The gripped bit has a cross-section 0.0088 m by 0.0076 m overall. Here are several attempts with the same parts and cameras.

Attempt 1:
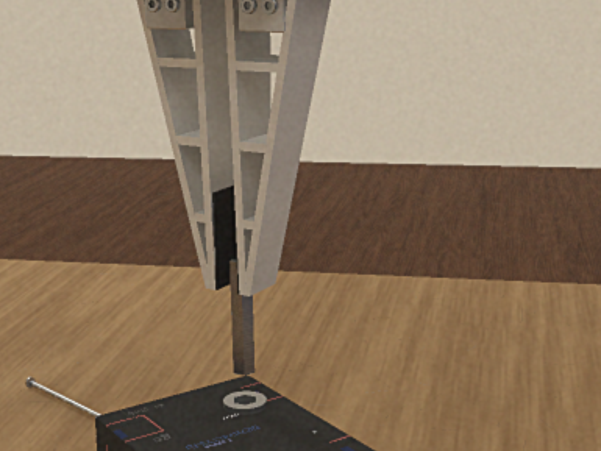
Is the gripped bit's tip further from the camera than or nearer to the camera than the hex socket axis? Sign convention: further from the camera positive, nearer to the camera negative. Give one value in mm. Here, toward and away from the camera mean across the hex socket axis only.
0.0

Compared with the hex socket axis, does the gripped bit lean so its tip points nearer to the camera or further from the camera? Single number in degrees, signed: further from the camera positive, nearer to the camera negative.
0

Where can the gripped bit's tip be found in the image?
(244, 371)

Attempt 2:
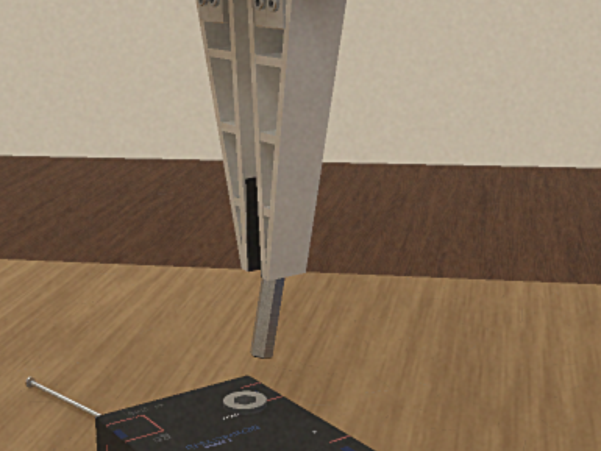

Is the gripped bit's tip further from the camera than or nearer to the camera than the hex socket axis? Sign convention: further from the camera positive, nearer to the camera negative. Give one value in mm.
+11.6

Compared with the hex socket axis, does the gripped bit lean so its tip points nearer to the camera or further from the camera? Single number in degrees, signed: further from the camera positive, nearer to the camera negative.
-9

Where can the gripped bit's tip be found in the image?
(260, 356)

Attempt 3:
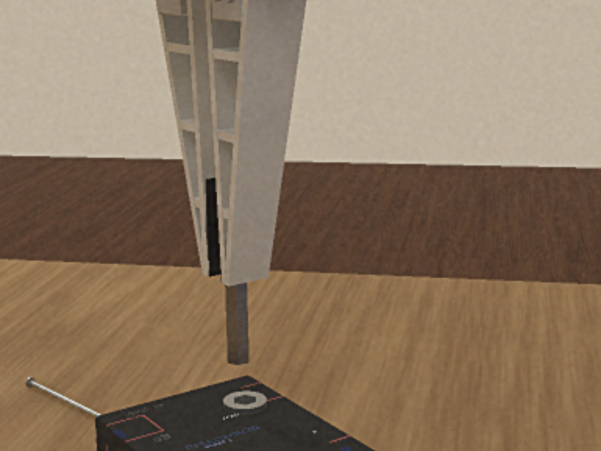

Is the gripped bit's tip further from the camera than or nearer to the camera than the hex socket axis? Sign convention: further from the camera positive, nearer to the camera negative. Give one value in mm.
-1.0

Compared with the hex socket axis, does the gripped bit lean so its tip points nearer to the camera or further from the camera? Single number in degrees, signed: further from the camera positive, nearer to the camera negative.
0

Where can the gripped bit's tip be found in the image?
(238, 361)

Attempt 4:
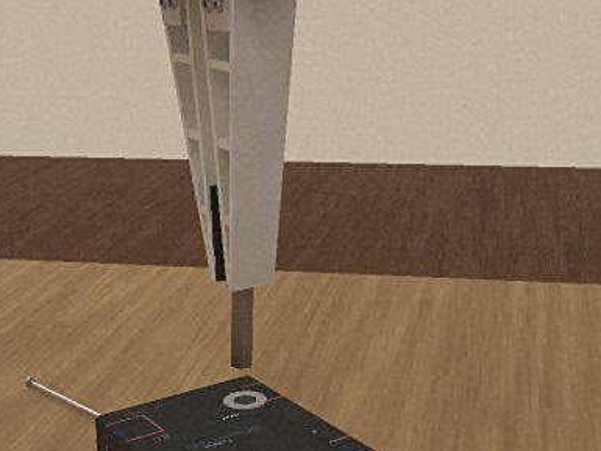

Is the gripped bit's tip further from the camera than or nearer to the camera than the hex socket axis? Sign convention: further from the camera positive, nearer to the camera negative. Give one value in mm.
+4.3

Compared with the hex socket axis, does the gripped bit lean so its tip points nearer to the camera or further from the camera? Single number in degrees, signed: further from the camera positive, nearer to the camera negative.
0

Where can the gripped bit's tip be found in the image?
(241, 365)

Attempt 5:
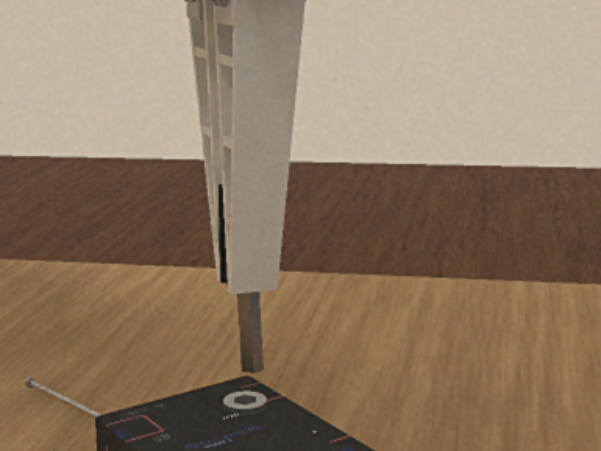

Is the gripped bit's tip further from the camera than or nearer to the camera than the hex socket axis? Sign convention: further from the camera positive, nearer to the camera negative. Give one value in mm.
-4.8

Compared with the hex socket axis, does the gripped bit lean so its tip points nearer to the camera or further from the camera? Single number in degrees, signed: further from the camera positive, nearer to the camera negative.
+3

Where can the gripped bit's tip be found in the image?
(252, 368)

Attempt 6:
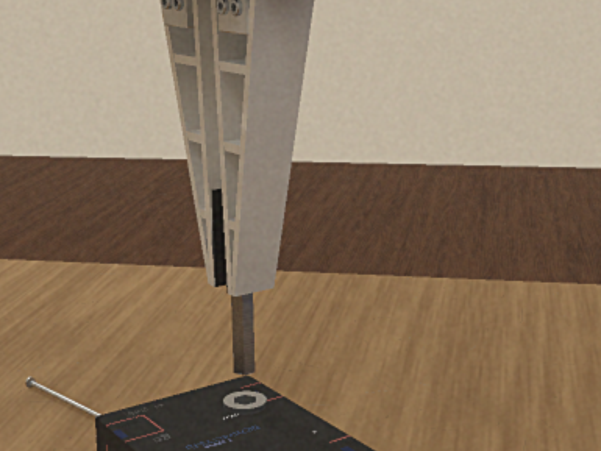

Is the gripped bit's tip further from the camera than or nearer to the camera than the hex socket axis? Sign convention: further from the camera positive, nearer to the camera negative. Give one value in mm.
0.0

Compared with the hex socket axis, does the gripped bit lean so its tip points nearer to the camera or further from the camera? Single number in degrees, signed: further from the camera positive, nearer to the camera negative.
0

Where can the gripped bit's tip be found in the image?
(244, 371)

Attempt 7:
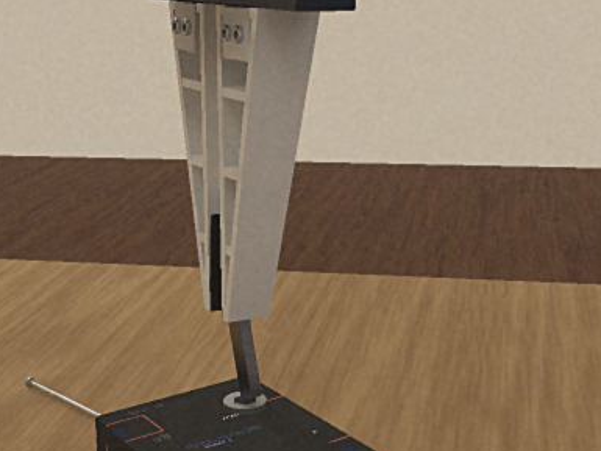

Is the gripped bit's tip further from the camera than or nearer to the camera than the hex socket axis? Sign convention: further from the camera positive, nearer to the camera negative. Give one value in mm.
-0.7

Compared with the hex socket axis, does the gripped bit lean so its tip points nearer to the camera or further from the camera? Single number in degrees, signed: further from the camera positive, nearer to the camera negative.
0

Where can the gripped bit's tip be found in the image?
(251, 395)

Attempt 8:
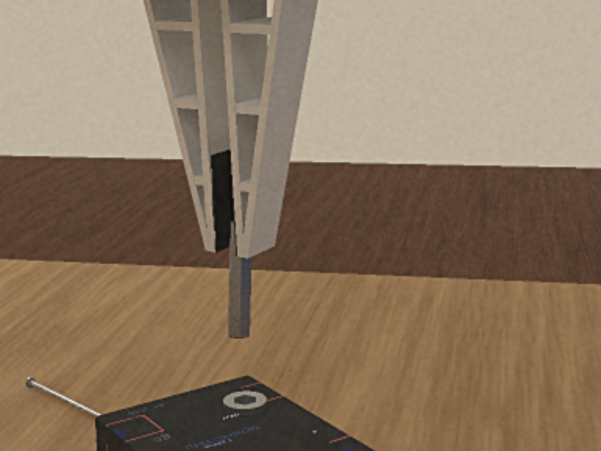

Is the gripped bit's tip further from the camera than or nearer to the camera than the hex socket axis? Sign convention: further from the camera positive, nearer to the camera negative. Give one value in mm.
+2.1

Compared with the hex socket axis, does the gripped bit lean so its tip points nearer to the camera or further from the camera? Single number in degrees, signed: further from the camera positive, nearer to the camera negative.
-4

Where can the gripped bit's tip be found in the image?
(238, 335)
